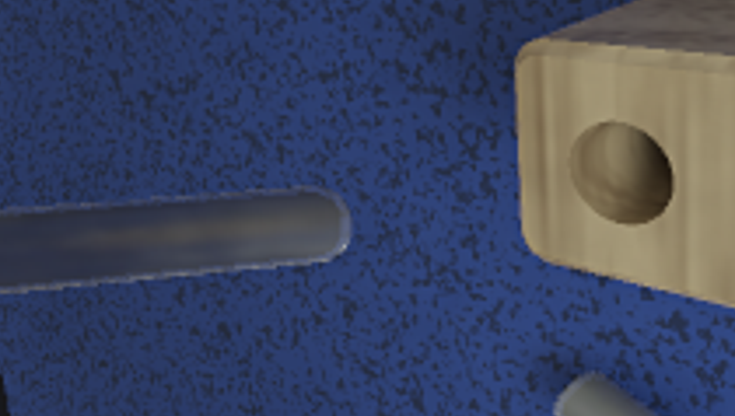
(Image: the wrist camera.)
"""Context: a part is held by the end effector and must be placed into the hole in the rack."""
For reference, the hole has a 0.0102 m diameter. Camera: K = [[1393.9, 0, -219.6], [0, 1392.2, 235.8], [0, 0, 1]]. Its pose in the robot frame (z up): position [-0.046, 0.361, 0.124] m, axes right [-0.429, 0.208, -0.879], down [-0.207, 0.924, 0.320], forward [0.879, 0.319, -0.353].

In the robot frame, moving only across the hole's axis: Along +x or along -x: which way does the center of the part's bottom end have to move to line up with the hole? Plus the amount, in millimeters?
-x, 26 mm
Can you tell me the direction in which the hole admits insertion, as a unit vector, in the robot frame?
[0.00, 0.00, -1.00]
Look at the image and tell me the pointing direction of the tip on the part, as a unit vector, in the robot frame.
[-0.08, 0.24, -0.97]
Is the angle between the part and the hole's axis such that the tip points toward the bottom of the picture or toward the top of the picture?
Down
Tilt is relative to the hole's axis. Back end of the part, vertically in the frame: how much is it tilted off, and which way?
14°, up
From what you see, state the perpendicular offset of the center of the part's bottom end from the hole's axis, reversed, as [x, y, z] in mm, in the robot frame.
[-26.1, -7.1, 0.0]
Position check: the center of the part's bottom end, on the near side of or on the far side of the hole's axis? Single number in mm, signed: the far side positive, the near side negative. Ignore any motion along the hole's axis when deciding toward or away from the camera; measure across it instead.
26
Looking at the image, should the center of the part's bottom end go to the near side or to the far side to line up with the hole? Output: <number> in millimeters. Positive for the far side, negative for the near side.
-26
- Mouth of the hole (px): (619, 173)
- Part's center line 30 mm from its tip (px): (90, 243)
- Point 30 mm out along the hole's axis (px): (386, 279)
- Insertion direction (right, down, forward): [0.88, -0.32, 0.35]
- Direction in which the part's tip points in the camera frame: [0.93, -0.07, 0.35]
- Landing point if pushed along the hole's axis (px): (396, 193)
